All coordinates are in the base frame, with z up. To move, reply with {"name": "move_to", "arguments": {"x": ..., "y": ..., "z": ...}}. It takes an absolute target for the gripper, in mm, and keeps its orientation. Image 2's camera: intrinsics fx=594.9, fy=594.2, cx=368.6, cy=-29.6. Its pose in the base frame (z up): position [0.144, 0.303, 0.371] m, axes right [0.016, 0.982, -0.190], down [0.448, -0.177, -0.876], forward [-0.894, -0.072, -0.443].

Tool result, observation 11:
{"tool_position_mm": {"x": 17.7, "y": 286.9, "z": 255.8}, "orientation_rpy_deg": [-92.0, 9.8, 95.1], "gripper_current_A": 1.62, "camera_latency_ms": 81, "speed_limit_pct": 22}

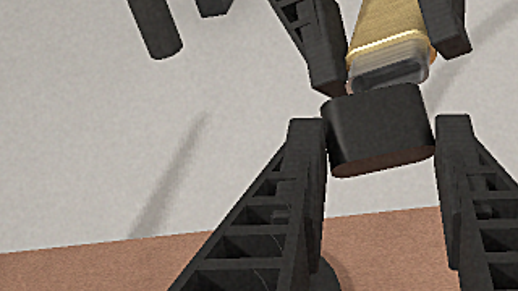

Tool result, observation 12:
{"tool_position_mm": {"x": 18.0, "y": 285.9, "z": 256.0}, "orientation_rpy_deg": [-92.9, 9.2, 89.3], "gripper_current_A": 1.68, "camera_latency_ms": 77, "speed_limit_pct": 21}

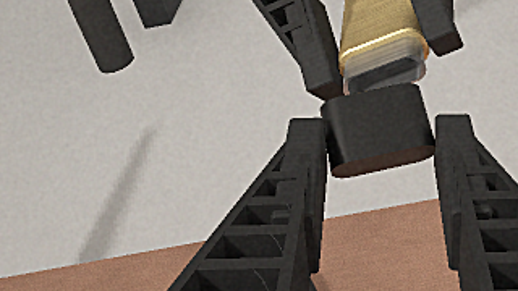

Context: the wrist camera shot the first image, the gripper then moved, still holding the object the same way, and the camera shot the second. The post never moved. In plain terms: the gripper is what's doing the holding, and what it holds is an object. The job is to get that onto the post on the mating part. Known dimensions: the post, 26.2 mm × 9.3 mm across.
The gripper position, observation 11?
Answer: {"x": 17.7, "y": 286.9, "z": 255.8}
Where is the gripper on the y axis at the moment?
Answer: 285.9
